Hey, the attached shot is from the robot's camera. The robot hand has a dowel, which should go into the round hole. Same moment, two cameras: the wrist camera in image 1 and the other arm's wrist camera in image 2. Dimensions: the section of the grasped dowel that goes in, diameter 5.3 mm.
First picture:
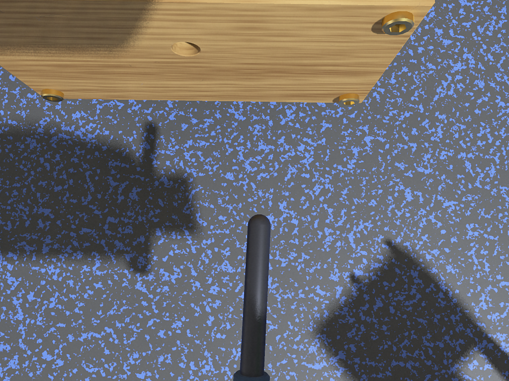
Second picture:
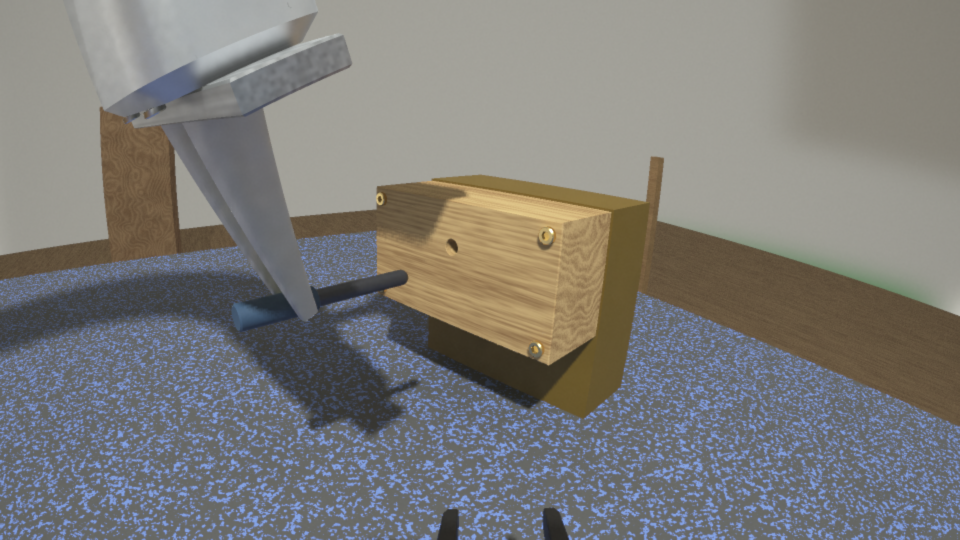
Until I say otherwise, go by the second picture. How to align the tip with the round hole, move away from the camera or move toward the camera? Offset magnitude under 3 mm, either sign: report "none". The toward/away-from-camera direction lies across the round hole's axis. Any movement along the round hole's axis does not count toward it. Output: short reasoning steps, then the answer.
The second picture: tip at [406, 276], round hole at [451, 247]
The first picture: tip at [259, 214], round hole at [185, 49]
Let g be the gap along the axis, d the offset away from the second picture's camera, and s the offset downward in the second picture
s ≈ 6.4 mm
In the second picture it looks 16.8 mm out along the axis: 0.72 g + 0.69 d - 0.02 s = 16.8
In the first picture it looks 18.2 mm across the axis (right is positive): -0.85 d + 0.53 s = 18.2
Solving: g = 40.2 mm, d = -17.4 mm
Final answer: away
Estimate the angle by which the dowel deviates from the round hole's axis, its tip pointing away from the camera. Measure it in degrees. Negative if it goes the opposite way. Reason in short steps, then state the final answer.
Tip at [406, 276]
50 mm back along its center line: [267, 310]
If it were straight, that would be at [270, 312]
The difference has a component of 2.2 px away from the camera
At about 1.27 px/mm, that's 2.2 / 1.27 = 1.7 mm
Its back end leans asin(1.7 / 50) = 2° that way, so its tip points toward the camera
Final answer: -2
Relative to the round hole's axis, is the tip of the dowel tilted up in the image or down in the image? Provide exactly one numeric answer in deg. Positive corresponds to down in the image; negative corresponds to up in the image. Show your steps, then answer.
Tip at [406, 276]
50 mm back along its center line: [267, 310]
If it were straight, that would be at [270, 312]
The difference has a component of 2.9 px up in the image
At about 3.63 px/mm, that's 2.9 / 3.63 = 0.8 mm
Its back end leans asin(0.8 / 50) = 1° that way, so its tip points down in the image
Final answer: +1
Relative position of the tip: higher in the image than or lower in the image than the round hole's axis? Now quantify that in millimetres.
6.4 mm lower
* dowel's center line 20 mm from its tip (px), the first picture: [255, 304]
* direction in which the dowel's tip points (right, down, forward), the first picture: [0.05, -0.99, 0.15]
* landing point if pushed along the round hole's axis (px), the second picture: [485, 255]
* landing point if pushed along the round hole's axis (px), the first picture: [261, 49]
